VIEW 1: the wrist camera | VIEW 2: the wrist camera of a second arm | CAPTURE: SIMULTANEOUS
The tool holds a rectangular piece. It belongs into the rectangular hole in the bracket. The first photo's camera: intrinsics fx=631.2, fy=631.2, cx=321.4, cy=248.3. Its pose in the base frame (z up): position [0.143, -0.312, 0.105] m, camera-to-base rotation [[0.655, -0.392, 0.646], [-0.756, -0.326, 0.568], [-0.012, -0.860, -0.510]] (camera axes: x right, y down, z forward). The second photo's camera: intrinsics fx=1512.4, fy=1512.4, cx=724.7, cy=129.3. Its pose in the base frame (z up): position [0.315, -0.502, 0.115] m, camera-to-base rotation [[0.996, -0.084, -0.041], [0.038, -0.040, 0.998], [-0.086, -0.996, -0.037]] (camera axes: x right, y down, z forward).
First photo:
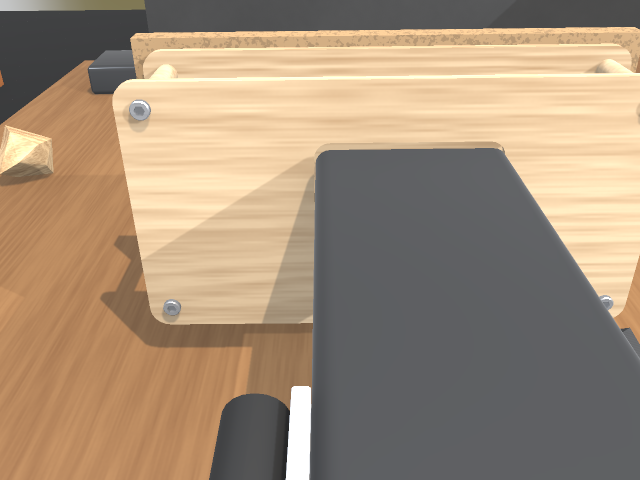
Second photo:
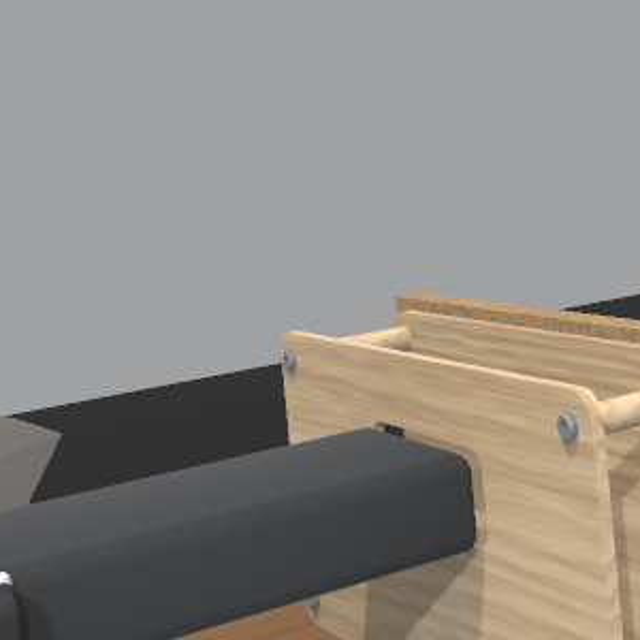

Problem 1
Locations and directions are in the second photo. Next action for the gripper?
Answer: It's lined up and straight, so push it straight in.
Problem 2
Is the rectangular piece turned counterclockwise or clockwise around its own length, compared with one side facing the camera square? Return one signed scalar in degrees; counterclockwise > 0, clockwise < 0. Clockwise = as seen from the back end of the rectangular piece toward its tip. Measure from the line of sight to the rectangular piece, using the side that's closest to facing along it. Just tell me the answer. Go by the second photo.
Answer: -15
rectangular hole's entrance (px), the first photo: x=408, y=179
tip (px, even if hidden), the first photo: x=408, y=182
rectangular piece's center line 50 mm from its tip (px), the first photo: x=450, y=328
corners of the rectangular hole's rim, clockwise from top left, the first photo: x=313, y=143, x=507, y=141, x=496, y=214, x=315, y=215
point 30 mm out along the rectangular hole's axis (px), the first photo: x=428, y=252
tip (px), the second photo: x=421, y=484
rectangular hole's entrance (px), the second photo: x=427, y=482
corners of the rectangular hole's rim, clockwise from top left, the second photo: x=371, y=419, x=480, y=450, x=489, y=552, x=380, y=510
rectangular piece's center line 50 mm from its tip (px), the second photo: x=124, y=562
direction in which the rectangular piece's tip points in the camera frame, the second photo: [0.78, -0.09, 0.62]
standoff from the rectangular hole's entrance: 1.2 mm
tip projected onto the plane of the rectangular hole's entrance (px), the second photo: x=427, y=483
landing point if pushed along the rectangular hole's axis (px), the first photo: x=408, y=180
